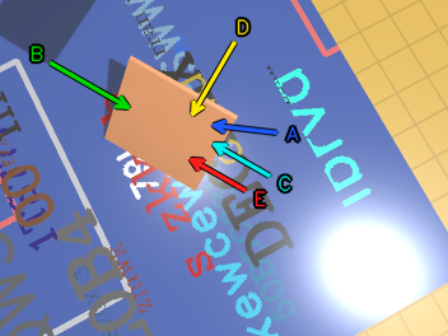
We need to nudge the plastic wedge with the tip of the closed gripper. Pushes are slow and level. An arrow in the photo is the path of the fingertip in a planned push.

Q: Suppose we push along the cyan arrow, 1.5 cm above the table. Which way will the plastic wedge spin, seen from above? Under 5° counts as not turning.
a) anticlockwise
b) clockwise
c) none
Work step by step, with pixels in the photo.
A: The push goes from [268, 175] to [214, 144].
In the photo, it goes mostly left.
The center of mass is at [172, 119].
The push's line passes through the center of mass.
Pushing left, through the center of mass, slides it with almost no turn.
Answer: c
